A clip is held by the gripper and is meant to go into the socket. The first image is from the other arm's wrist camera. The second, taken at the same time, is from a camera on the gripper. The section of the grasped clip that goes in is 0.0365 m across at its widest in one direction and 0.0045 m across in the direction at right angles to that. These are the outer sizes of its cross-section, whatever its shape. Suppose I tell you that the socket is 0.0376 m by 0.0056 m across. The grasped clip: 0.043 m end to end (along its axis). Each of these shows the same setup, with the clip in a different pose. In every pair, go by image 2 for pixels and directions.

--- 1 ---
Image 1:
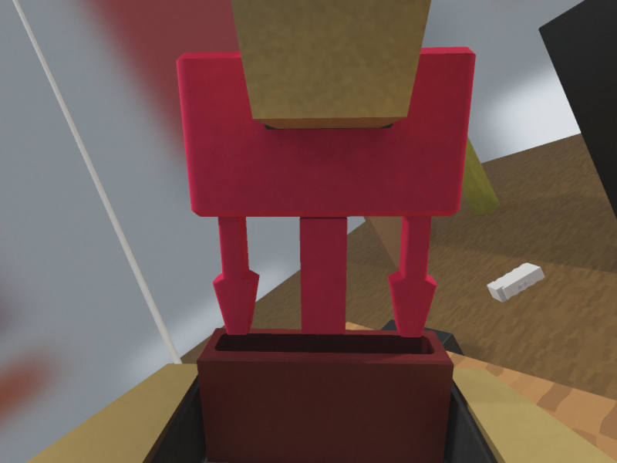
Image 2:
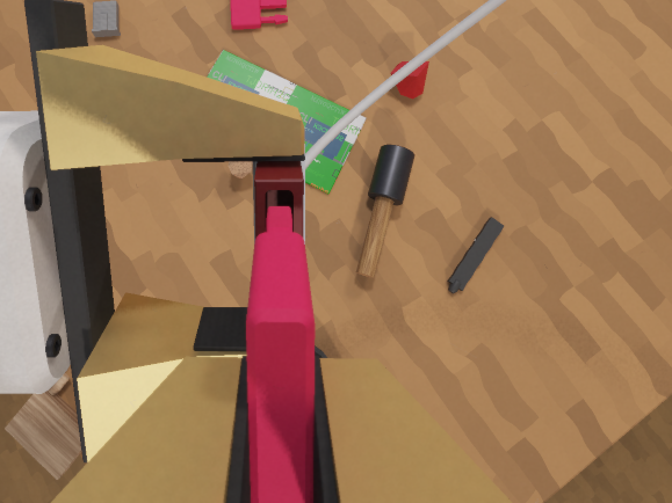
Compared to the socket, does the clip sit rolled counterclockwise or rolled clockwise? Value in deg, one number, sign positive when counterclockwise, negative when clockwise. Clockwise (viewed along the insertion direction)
0
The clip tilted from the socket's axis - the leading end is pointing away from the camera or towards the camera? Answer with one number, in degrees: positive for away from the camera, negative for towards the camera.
0
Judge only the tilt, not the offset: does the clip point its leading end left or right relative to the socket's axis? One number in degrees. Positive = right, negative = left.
0

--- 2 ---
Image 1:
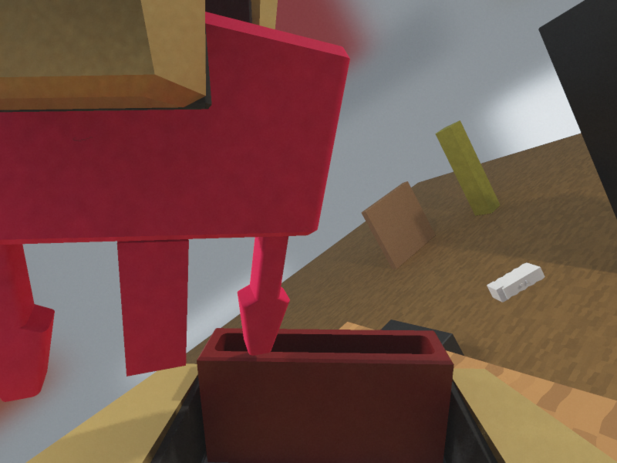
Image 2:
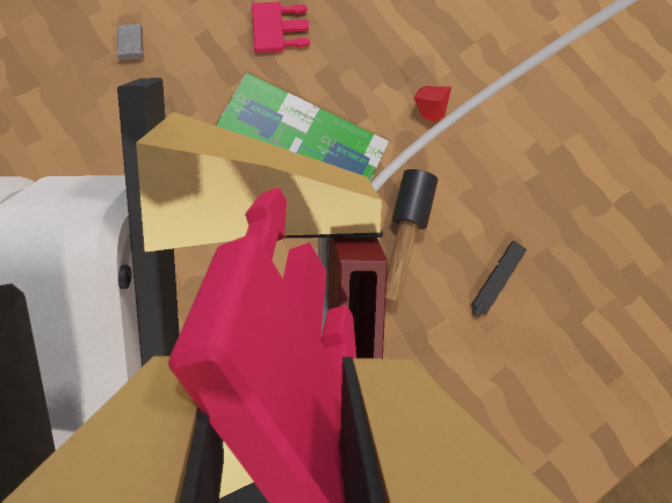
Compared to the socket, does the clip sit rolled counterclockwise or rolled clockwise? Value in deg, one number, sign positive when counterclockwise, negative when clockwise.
27
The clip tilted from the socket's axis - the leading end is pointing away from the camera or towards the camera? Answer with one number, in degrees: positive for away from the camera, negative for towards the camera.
-9
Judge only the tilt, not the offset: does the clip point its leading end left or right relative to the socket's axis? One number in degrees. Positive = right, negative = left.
10
